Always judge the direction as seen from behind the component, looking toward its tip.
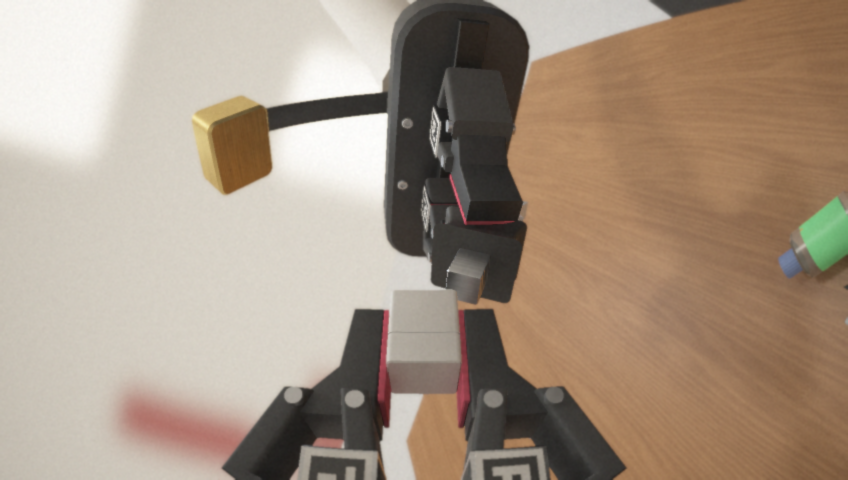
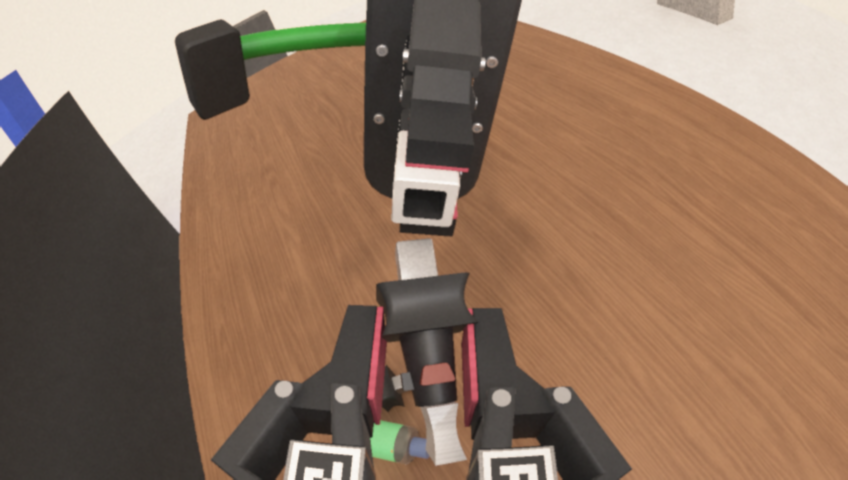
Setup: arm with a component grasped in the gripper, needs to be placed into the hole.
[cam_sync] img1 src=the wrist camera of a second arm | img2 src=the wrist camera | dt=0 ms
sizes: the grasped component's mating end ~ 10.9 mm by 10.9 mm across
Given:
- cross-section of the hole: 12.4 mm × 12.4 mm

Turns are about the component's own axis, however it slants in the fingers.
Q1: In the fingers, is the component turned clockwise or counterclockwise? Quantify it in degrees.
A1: clockwise, 6°
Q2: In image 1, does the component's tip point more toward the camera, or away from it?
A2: toward
